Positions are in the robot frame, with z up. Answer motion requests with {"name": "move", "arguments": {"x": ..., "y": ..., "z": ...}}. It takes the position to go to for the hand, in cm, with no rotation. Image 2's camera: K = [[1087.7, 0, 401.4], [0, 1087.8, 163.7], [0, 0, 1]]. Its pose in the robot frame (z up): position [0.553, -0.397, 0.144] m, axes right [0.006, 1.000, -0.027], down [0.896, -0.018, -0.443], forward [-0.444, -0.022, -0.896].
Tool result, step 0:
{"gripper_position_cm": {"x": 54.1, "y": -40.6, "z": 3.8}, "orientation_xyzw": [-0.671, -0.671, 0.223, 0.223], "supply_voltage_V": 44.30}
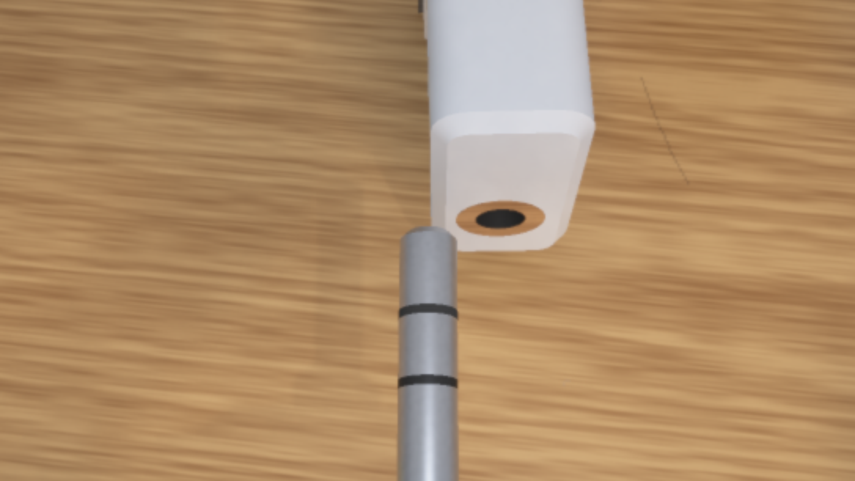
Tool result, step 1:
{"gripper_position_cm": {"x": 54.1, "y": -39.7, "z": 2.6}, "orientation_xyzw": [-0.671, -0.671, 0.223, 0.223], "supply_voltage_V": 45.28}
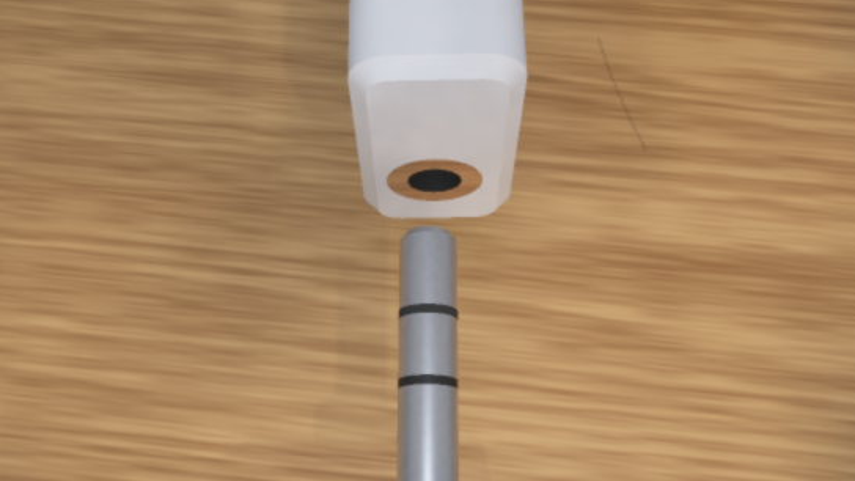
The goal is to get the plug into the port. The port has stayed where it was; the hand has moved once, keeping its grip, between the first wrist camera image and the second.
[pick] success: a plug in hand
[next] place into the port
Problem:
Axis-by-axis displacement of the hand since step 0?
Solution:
{"x": 0.0, "y": 0.9, "z": -1.2}
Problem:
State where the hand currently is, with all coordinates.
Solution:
{"x": 54.1, "y": -39.7, "z": 2.6}
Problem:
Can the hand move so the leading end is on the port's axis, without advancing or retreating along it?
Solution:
{"name": "move", "arguments": {"x": 54.1, "y": -39.6, "z": 1.6}}
